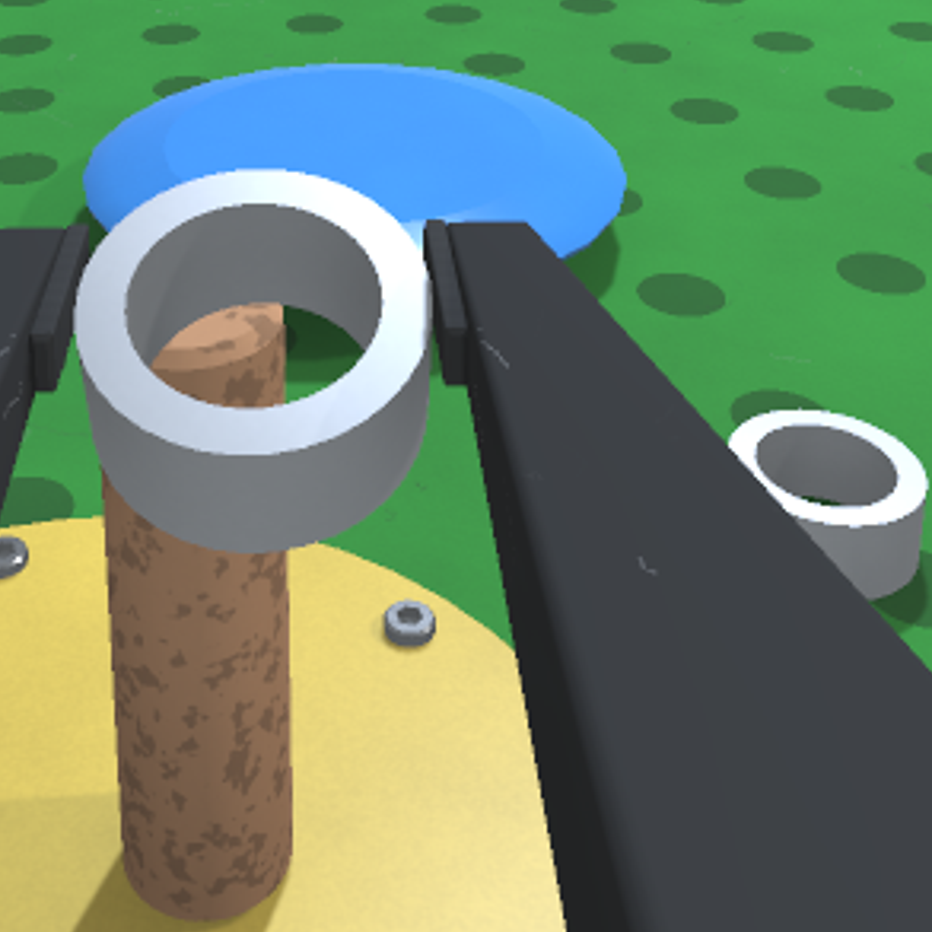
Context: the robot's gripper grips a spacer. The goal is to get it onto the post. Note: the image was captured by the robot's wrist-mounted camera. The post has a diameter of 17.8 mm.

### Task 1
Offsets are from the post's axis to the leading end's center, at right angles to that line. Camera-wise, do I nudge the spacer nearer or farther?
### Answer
farther
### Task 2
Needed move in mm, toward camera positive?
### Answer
-25 mm
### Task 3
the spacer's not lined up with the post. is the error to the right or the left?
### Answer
to the right
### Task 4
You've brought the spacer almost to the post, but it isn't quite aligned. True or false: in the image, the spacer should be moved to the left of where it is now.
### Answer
True
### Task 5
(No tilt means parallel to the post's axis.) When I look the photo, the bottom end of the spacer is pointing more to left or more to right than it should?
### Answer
right
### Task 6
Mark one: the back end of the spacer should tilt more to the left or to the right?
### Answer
right
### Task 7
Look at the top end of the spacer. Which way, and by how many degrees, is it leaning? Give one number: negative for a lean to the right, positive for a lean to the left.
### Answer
+2°
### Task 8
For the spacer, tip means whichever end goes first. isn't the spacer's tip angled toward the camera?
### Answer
no
